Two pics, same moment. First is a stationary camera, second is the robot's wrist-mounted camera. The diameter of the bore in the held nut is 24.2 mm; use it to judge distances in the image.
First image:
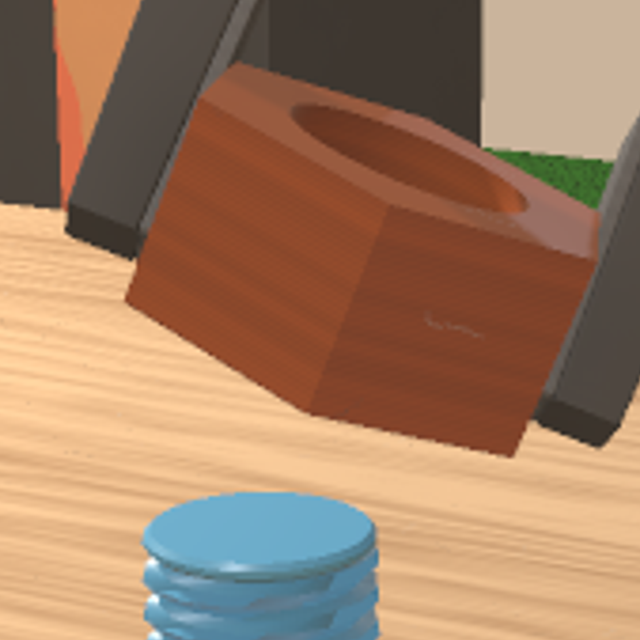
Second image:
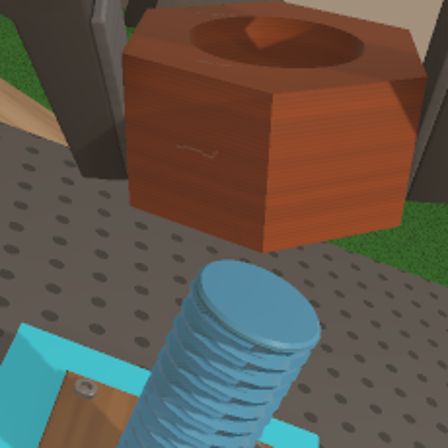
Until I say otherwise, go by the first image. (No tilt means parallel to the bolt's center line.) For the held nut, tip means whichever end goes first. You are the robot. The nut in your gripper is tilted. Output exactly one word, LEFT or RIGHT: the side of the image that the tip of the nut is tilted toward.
LEFT

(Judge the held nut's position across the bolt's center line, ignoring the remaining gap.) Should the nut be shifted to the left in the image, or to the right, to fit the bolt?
It should be shifted to the left.

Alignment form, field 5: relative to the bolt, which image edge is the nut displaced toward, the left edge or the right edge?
Right edge

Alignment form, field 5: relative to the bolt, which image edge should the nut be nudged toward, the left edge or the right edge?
Left edge

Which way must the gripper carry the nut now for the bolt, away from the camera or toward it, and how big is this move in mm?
Away from the camera, 1.8 mm.

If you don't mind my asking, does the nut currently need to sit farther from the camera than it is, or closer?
farther
